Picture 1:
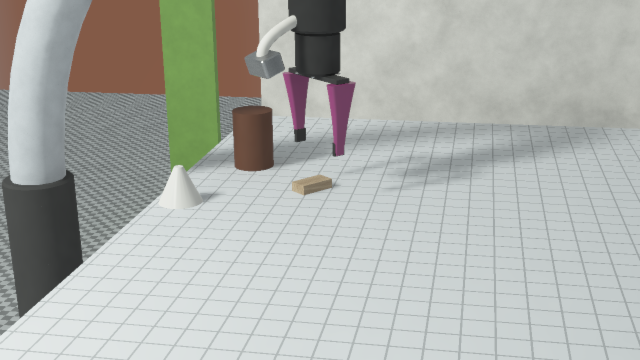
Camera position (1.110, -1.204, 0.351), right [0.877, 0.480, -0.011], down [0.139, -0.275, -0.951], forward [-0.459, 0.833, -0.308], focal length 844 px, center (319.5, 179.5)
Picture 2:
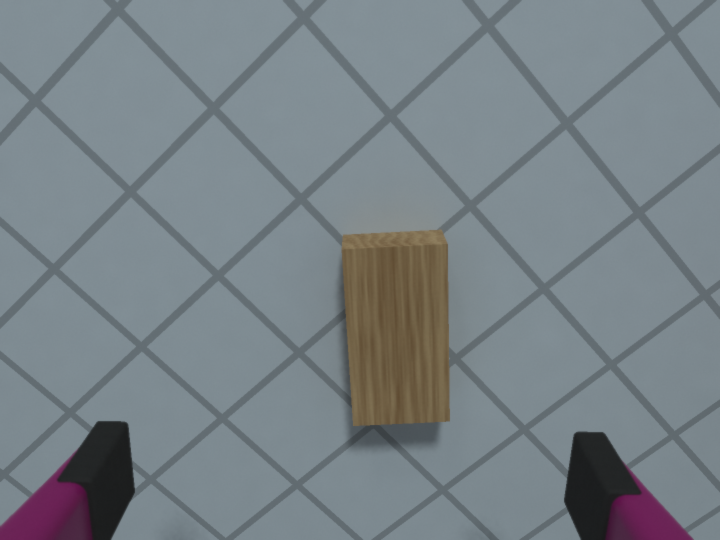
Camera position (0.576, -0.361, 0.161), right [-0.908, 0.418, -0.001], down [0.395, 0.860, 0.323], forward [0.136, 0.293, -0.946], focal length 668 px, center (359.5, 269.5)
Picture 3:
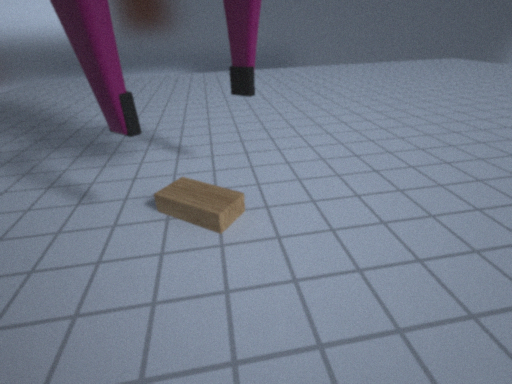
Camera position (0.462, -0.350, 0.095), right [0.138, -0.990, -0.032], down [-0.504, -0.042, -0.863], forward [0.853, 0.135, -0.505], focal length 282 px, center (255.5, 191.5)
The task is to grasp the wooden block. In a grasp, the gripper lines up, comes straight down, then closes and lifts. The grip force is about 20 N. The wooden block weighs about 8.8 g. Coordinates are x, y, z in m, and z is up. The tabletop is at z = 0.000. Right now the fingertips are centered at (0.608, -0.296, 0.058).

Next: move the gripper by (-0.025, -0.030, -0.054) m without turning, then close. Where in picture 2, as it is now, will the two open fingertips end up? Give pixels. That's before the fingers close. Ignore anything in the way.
(232, 191) and (561, 199)

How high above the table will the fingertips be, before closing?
0.004 m

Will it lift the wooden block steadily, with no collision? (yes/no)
no

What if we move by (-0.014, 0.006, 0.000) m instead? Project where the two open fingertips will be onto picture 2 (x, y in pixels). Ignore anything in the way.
(214, 454) and (649, 464)

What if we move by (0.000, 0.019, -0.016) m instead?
(204, 481) and (575, 489)
